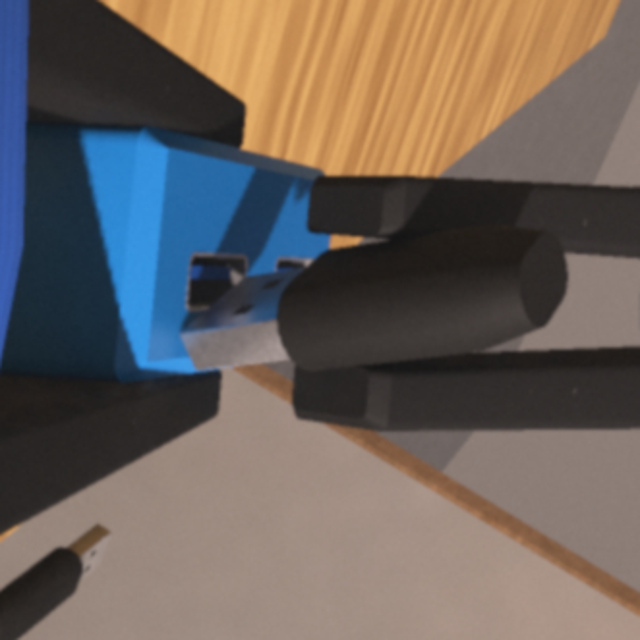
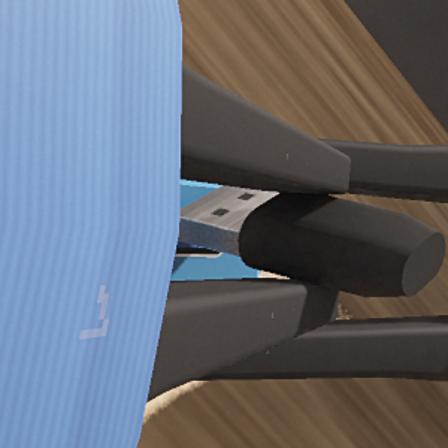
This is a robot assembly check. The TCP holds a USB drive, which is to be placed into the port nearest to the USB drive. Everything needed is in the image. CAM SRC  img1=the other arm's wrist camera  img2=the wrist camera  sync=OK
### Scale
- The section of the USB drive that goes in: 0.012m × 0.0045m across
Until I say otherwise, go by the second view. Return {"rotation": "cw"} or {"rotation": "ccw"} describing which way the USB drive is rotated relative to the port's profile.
{"rotation": "ccw"}

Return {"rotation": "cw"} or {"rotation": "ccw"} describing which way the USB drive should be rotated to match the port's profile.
{"rotation": "cw"}

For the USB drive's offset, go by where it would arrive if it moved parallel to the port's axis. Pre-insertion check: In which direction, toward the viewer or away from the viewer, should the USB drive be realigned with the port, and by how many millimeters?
Toward the viewer, 1.8 mm

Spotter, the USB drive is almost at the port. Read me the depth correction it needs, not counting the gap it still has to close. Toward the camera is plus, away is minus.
+1.8 mm

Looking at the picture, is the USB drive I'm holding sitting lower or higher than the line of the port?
higher

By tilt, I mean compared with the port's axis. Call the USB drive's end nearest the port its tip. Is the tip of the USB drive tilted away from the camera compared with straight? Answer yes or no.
no

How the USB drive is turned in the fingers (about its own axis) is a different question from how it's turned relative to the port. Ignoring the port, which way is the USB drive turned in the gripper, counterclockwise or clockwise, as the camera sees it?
It's turned counterclockwise in the gripper.

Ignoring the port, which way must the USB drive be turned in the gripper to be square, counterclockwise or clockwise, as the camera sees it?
It must be turned clockwise in the gripper.

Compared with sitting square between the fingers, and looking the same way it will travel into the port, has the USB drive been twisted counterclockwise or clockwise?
counterclockwise

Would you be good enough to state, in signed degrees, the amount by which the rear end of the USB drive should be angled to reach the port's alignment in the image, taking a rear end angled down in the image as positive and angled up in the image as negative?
-10°
